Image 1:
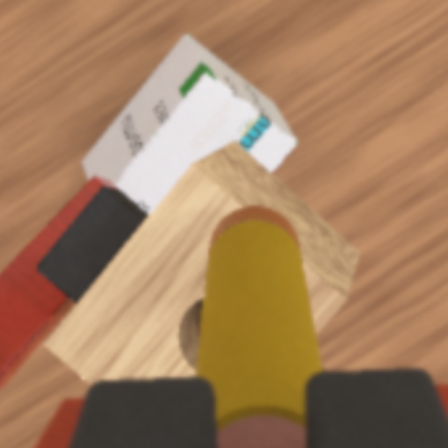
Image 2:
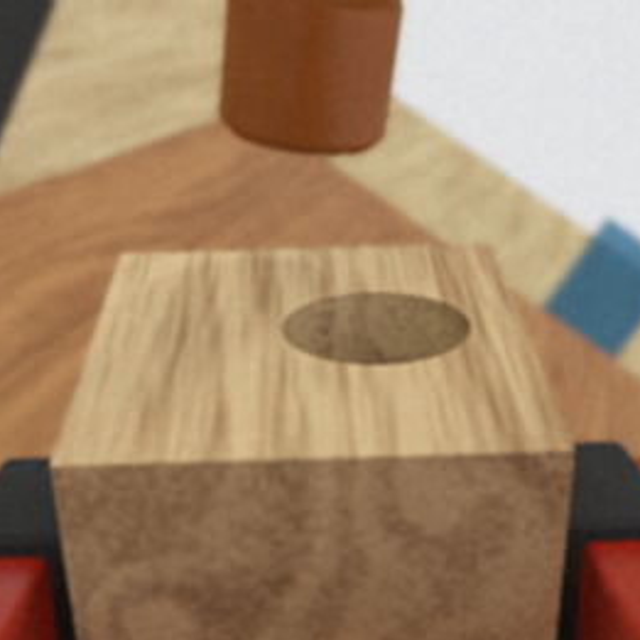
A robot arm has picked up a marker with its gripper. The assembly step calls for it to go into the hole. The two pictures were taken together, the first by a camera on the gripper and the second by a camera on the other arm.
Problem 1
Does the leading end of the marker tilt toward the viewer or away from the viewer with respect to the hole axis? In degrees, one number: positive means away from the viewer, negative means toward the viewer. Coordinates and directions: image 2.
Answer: -2
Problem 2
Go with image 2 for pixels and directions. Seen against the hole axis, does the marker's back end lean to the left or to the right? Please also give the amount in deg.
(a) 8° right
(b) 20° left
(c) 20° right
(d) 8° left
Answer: a
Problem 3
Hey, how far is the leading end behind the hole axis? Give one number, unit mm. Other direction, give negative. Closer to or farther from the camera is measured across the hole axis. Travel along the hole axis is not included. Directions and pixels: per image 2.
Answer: +15.3
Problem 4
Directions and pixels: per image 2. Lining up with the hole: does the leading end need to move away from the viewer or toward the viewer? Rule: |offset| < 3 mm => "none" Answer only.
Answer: toward
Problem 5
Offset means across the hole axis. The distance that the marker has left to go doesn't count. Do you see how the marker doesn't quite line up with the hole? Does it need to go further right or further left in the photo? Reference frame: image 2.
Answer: It needs to go further right.
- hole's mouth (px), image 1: [221, 337]
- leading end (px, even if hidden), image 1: [254, 250]
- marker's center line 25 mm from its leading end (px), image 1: [256, 293]
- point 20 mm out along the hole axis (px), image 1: [202, 367]
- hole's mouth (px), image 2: [375, 326]
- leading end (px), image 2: [301, 136]
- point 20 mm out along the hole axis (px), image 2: [377, 26]
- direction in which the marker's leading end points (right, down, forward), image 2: [-0.12, 0.84, 0.53]
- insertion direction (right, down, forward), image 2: [0.03, 0.83, 0.56]
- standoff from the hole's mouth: 9.5 mm
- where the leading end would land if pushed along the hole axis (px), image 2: [304, 255]
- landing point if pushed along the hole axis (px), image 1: [261, 241]
